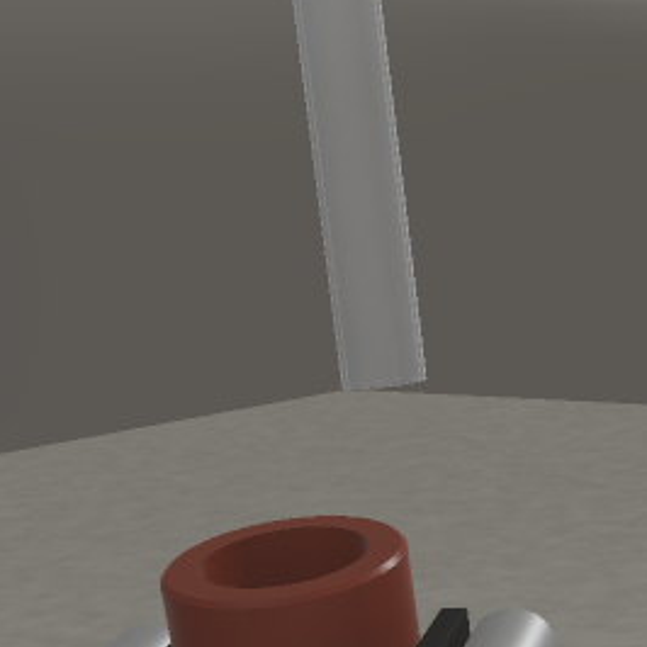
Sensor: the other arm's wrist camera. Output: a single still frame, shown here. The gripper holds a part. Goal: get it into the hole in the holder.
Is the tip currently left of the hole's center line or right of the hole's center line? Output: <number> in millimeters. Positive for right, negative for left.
9
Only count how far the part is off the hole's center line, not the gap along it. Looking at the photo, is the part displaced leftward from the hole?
No
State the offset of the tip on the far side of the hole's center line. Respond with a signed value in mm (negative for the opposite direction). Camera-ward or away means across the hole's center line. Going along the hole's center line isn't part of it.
5
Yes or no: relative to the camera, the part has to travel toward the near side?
Yes
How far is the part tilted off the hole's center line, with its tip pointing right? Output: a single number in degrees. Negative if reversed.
-1
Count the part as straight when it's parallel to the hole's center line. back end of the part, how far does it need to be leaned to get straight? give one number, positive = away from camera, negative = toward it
-10°
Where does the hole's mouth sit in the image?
(284, 556)
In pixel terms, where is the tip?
(384, 383)
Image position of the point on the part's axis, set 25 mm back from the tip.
(343, 53)
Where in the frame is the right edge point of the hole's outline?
(368, 543)
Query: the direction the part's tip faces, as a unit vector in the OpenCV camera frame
[0.09, 0.99, 0.13]
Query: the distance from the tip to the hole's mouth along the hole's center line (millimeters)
11 mm
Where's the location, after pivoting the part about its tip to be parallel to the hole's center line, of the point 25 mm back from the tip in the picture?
(338, 54)
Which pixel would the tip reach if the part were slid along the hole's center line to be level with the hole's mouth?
(403, 516)
